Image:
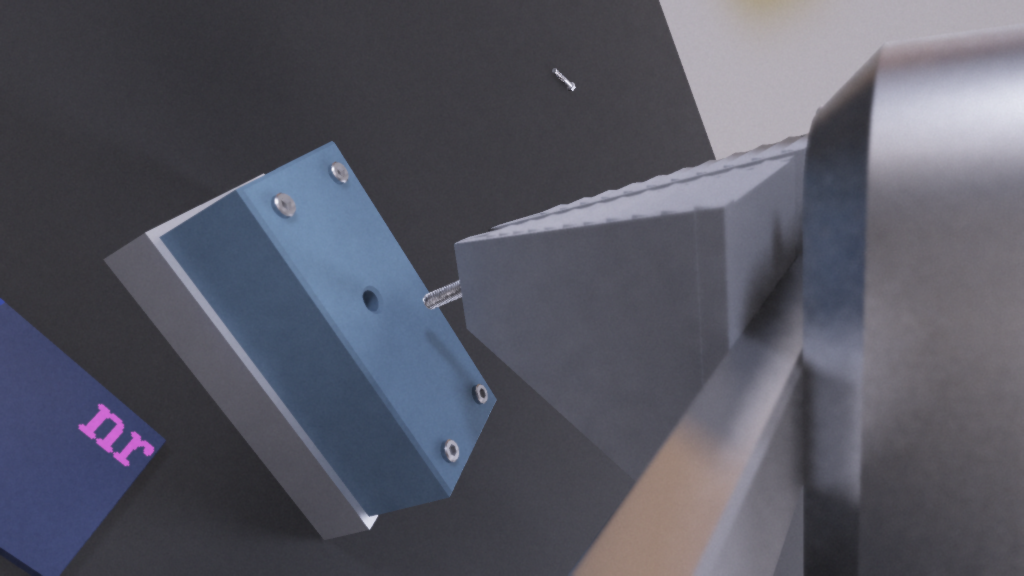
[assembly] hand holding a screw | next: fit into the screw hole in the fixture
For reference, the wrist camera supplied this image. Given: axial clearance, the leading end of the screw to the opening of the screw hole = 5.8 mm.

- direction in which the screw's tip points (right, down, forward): [-0.73, 0.31, 0.61]
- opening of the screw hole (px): (373, 299)
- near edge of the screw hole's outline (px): (366, 302)
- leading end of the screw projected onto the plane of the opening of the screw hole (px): (405, 312)
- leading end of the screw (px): (429, 301)

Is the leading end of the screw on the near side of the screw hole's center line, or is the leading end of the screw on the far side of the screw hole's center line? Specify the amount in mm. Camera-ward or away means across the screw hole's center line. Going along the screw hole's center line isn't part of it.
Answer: far side, 7.1 mm

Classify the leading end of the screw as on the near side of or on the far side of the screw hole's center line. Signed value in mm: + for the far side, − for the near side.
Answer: +7.1
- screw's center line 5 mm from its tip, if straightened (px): (450, 292)
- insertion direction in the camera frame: [-0.83, 0.34, 0.44]
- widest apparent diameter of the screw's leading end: 16 px
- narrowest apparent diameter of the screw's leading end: 12 px

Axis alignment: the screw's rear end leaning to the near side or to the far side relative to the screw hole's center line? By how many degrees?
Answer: near side, 12 degrees

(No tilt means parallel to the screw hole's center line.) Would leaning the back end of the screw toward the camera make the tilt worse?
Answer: Yes

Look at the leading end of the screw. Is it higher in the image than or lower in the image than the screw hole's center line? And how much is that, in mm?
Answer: lower, 4.3 mm
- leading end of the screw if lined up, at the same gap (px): (398, 288)
